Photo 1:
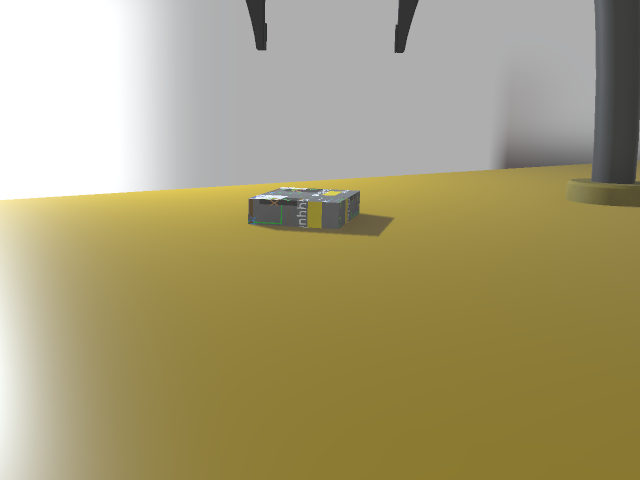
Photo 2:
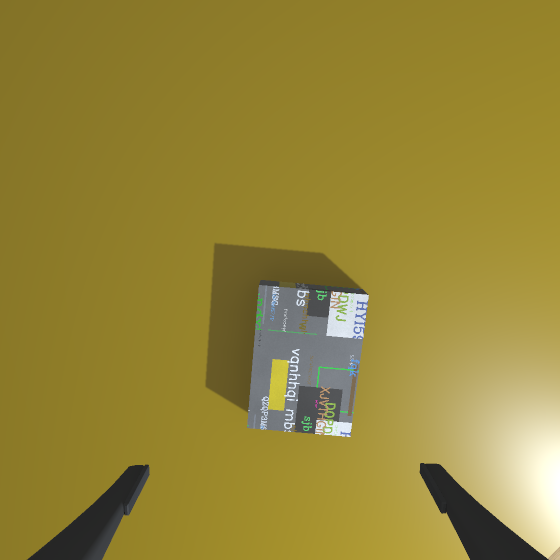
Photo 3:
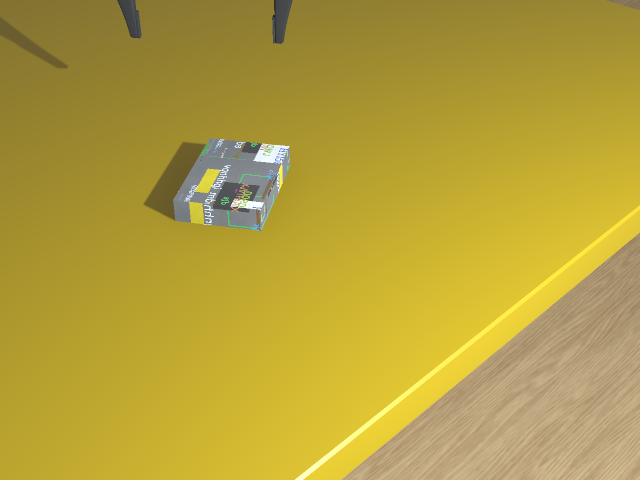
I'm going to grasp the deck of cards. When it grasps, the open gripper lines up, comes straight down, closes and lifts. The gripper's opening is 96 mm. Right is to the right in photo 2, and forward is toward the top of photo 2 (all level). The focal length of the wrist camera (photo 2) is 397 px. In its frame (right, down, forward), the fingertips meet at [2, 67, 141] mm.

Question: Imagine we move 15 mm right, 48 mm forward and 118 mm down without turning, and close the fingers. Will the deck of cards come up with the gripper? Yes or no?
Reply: No

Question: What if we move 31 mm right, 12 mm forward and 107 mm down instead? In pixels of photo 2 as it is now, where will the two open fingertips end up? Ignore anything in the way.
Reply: [255, 341] and [412, 339]
